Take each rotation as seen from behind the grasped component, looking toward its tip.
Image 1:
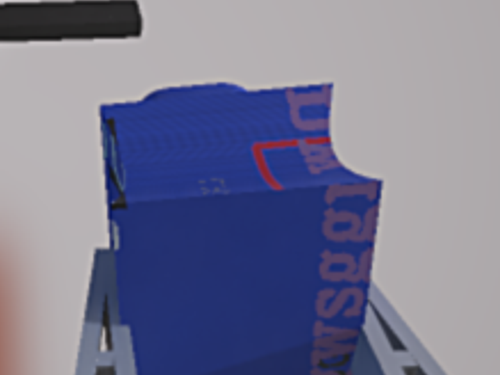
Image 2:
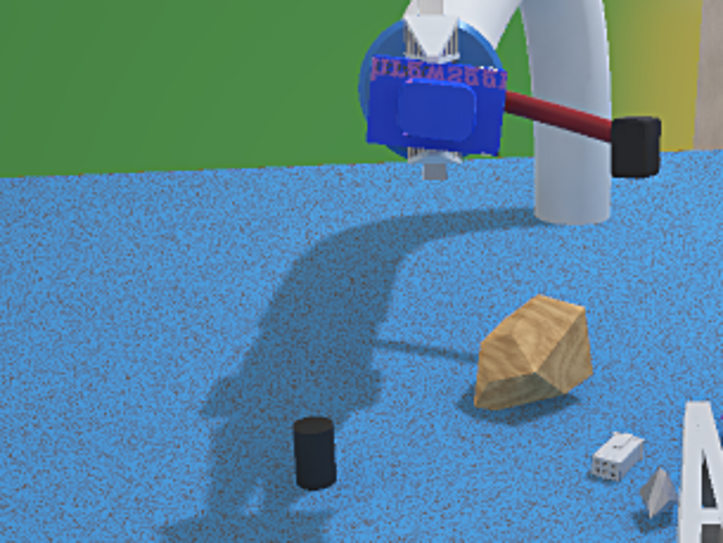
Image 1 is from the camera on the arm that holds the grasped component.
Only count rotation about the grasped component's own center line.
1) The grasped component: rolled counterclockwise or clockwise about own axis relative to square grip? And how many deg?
6 degrees counterclockwise
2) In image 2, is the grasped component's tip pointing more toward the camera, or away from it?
Toward
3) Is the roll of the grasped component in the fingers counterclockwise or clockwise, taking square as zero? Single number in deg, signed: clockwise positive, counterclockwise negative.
-6
